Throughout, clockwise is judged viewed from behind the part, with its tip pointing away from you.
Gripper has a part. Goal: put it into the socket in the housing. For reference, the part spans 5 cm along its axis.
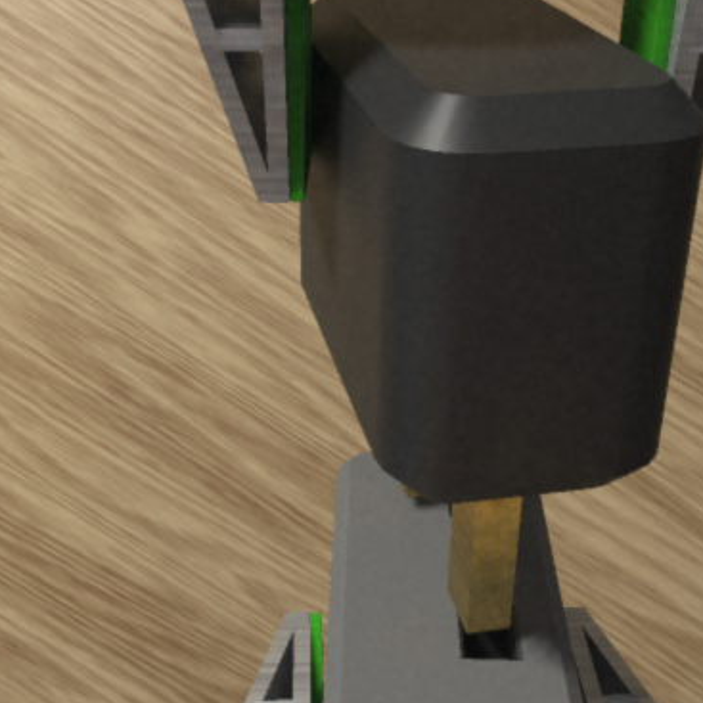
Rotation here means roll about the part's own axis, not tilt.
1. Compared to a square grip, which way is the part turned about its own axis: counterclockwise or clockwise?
Counterclockwise
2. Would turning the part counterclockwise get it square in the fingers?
No
